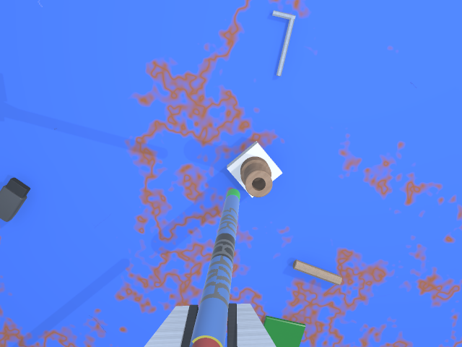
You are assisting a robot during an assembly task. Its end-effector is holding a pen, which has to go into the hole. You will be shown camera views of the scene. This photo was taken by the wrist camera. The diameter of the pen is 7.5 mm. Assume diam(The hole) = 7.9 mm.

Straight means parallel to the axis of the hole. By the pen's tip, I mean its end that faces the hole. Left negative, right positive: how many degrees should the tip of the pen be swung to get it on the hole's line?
-3°

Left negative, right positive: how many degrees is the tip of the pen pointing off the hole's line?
3°

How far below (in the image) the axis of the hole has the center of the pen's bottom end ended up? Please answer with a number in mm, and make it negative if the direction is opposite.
4.1

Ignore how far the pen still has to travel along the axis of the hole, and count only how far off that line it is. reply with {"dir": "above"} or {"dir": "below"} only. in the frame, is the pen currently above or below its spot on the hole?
{"dir": "below"}

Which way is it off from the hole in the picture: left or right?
Left

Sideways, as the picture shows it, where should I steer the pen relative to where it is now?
Further right

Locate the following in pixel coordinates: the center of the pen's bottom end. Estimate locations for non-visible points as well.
(233, 194)

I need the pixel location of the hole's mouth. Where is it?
(258, 184)

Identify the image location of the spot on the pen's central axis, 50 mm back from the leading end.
(228, 225)

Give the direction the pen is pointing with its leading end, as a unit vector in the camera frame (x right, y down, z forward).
[0.05, -0.20, 0.98]

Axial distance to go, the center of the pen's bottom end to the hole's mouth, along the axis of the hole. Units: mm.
Can't tell exactly from nearly end-on: roughly 1 to 23 mm. A side view would settle it.

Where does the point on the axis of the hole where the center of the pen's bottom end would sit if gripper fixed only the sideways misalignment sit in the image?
(259, 187)

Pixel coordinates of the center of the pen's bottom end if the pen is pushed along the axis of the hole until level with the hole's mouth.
(233, 191)
